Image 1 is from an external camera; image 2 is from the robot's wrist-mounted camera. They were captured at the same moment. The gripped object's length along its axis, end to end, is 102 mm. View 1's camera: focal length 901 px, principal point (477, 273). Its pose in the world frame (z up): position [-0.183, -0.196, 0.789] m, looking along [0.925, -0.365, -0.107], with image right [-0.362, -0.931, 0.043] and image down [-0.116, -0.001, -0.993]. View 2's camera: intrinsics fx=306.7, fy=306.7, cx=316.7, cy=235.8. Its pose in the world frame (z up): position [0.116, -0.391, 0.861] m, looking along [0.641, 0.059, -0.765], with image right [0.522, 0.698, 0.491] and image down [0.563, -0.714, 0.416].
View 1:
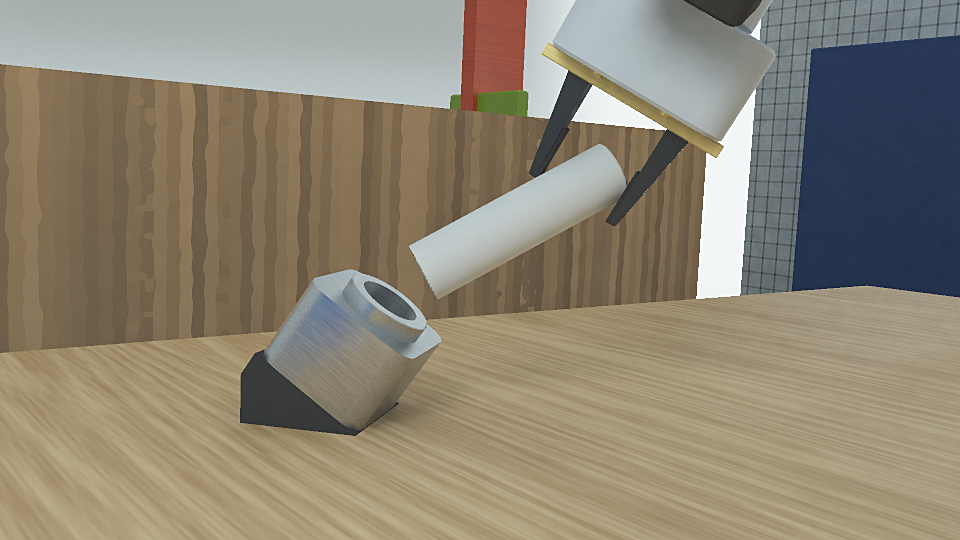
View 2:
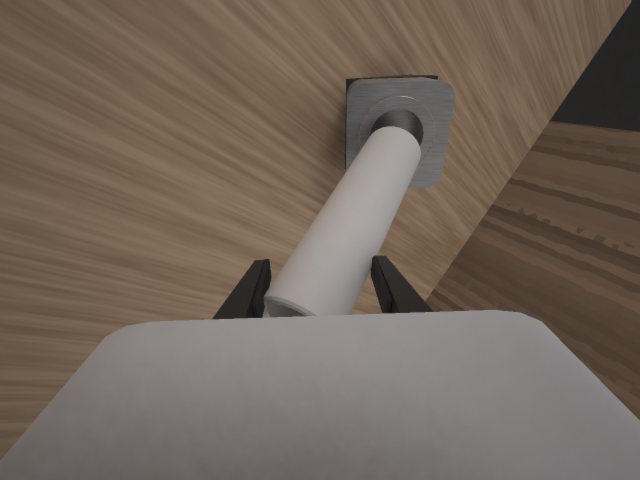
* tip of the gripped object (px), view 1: (423, 272)
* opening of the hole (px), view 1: (390, 300)
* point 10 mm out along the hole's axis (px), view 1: (402, 283)
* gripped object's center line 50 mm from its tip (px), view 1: (517, 221)
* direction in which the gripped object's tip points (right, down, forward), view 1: [-0.88, 0.48, -0.07]
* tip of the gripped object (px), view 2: (392, 152)
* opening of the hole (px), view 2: (396, 136)
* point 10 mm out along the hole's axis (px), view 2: (399, 140)
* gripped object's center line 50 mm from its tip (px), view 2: (356, 218)
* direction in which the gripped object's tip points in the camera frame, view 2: [0.44, -0.70, 0.56]
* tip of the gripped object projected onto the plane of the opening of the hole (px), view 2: (387, 143)
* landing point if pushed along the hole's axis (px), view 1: (400, 305)

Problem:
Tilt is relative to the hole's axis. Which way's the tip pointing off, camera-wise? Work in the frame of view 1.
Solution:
Toward the camera.

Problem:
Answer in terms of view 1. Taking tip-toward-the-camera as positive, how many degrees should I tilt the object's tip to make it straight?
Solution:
-16 degrees

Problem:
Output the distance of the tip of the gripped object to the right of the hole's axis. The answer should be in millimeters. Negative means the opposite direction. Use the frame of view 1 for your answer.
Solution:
5

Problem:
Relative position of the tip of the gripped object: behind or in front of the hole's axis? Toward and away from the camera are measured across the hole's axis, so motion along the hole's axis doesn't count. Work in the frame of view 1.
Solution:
behind

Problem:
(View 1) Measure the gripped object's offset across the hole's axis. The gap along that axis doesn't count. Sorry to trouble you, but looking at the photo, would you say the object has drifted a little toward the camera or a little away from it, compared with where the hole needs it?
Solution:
away
